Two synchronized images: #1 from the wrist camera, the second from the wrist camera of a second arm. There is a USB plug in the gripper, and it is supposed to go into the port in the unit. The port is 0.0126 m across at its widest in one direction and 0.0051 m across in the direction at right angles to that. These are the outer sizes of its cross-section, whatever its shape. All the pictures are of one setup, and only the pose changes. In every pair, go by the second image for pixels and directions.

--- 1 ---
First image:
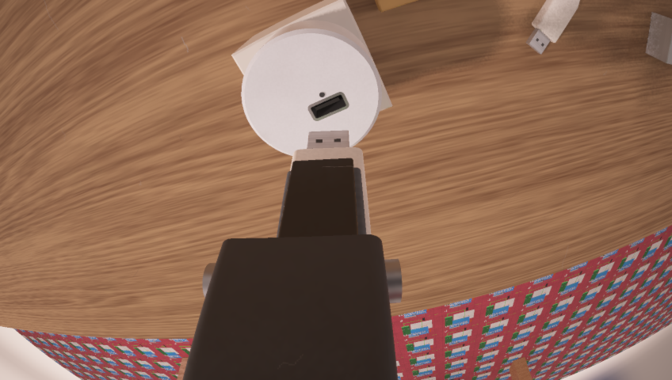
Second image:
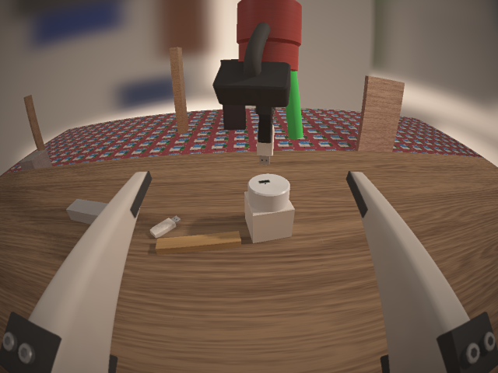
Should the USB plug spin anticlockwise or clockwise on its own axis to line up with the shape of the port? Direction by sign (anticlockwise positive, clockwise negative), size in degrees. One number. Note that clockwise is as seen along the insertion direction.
+23
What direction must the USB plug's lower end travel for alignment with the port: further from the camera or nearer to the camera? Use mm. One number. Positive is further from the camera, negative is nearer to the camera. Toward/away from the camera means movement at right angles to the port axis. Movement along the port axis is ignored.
0.0
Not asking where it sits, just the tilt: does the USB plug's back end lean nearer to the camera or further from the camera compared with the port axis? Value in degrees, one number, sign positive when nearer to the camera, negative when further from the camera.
-5
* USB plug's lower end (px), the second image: (264, 164)

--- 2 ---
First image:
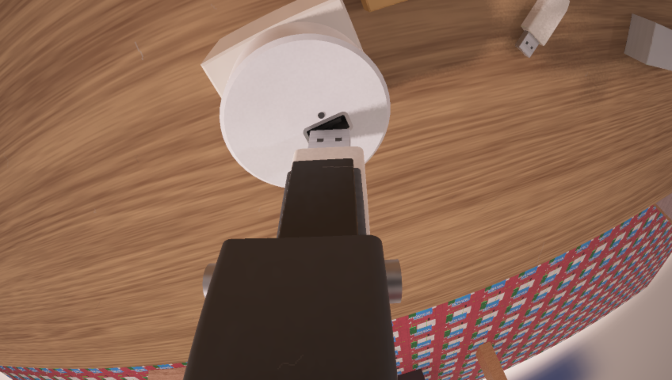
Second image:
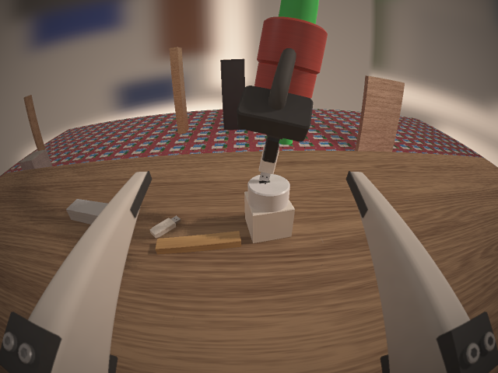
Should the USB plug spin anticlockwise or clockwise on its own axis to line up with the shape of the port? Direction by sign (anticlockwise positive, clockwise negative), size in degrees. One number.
+18
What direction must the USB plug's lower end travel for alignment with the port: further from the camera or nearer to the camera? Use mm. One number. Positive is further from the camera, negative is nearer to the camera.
-1.5
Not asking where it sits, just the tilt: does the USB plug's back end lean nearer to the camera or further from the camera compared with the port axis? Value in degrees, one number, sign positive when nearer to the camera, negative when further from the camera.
-3
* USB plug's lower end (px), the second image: (264, 180)

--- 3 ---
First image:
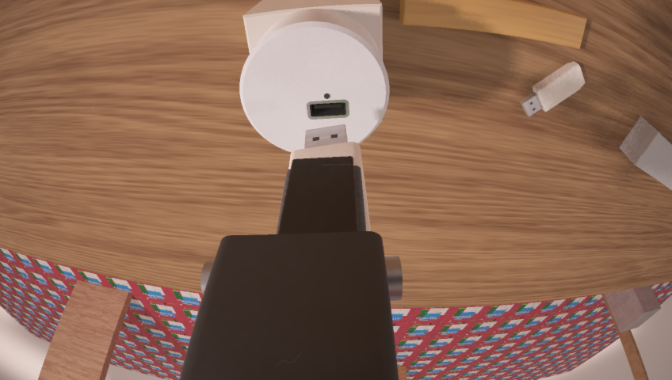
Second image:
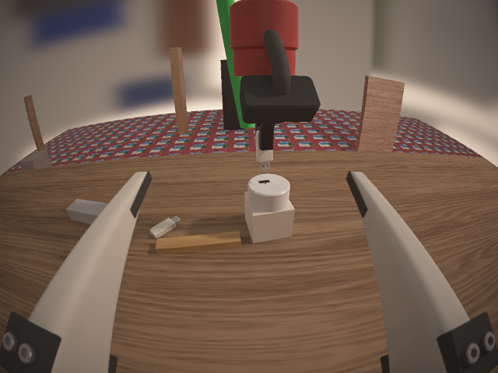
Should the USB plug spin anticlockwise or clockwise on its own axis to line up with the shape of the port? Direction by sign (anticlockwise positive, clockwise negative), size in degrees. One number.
-6
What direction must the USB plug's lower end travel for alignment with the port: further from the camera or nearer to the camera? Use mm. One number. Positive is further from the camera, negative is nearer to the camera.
+1.5
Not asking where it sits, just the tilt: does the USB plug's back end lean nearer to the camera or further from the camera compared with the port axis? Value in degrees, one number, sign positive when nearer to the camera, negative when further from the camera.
-2
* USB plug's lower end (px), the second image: (264, 169)
